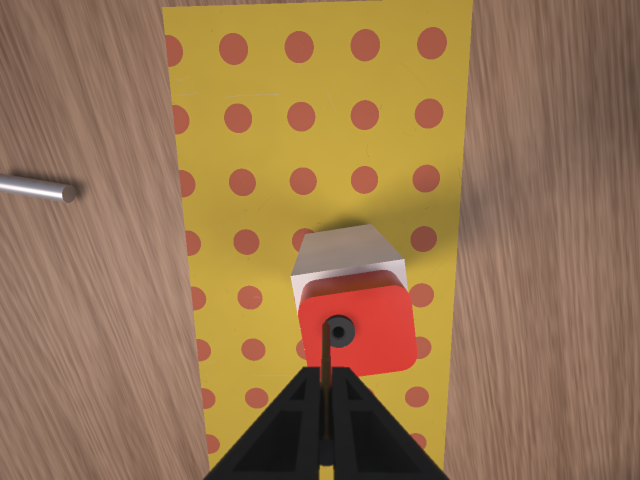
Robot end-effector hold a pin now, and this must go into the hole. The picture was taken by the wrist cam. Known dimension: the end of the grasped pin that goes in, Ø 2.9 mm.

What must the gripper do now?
Move the pin 5 mm to the right and 11 mm away from the viewer. Then push it straight in.

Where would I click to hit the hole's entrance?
(338, 332)

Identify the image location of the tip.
(325, 321)

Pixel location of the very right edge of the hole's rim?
(344, 332)

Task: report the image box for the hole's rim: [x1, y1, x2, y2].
[332, 327, 344, 338]

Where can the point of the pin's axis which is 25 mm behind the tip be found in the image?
(326, 356)

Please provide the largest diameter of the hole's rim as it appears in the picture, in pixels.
12

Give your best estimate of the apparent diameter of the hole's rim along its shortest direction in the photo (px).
11

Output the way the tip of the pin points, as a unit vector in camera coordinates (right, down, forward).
[0.02, -0.20, 0.98]

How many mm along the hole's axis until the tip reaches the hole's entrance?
12 mm

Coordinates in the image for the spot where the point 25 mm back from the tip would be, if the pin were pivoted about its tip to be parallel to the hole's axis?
(326, 356)

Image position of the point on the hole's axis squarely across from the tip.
(339, 347)

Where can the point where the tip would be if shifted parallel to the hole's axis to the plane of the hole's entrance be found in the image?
(325, 308)
